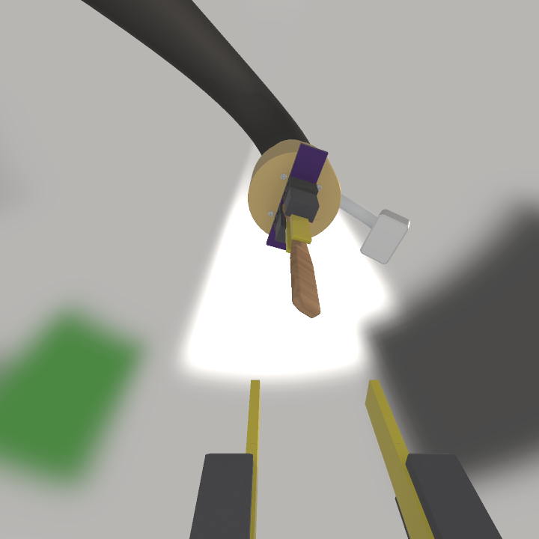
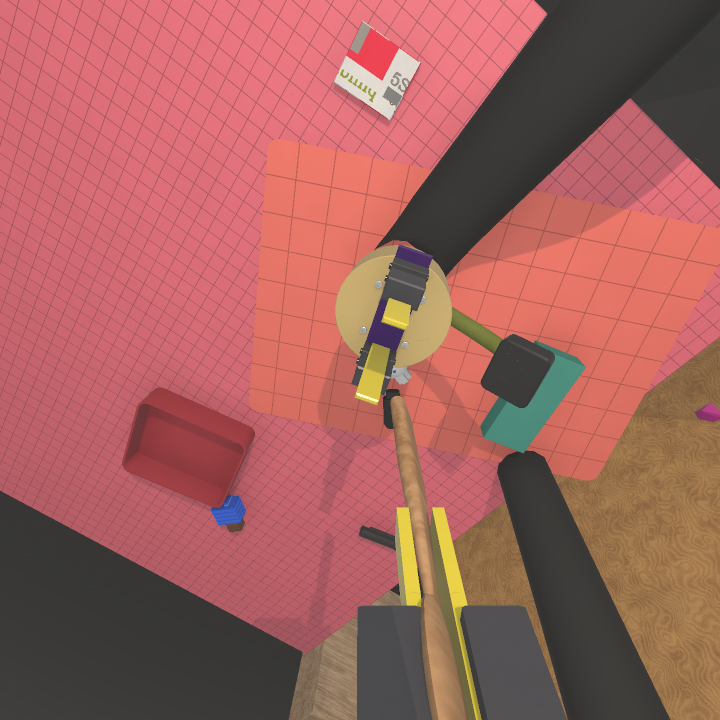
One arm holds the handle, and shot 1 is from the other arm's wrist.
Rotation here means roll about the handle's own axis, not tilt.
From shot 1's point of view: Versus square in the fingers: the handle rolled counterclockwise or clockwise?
clockwise

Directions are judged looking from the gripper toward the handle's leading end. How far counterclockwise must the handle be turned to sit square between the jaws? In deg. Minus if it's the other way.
-19

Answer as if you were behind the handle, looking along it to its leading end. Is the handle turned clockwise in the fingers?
no
